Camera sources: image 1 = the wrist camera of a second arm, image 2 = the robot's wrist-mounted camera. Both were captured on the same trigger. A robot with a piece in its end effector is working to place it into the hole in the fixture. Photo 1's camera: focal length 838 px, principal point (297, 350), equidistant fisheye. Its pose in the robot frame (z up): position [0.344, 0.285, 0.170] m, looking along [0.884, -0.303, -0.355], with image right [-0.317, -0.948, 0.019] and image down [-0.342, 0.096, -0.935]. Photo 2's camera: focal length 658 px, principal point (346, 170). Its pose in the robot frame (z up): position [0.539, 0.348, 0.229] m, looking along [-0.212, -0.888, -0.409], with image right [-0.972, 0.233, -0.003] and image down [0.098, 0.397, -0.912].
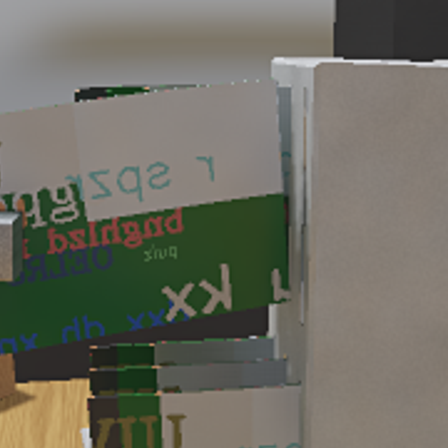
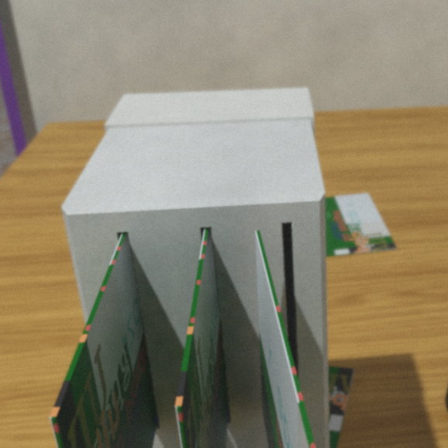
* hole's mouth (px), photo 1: (303, 209)
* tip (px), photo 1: (282, 192)
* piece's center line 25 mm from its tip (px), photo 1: (178, 208)
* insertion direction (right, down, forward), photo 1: [0.98, -0.05, 0.20]
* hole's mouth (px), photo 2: (291, 327)
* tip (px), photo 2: (261, 329)
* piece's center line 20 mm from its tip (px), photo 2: (275, 396)
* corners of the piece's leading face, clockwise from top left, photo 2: (255, 235), (259, 235), (265, 408), (262, 408)
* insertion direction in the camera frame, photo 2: [-0.12, -0.41, 0.91]
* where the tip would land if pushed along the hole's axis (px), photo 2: (261, 319)
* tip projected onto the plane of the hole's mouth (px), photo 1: (297, 192)
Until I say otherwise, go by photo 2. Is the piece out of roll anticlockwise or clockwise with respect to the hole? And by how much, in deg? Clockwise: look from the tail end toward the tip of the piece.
1.2 deg clockwise
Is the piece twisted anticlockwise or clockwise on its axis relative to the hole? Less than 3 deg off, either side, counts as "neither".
neither
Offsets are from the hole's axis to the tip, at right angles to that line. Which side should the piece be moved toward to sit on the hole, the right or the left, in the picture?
right
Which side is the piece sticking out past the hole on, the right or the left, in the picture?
left
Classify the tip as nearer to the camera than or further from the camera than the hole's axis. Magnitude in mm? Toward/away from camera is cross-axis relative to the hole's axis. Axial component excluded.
2.5 mm nearer
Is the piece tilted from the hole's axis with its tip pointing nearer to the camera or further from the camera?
nearer
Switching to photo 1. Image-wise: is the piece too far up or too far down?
Too far up
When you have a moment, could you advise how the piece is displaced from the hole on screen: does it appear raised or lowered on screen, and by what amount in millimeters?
Raised, 3.9 mm
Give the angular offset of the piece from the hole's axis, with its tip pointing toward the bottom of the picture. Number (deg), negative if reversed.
-6.5
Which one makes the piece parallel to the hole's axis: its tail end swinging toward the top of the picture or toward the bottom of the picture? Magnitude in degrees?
6.5 deg up
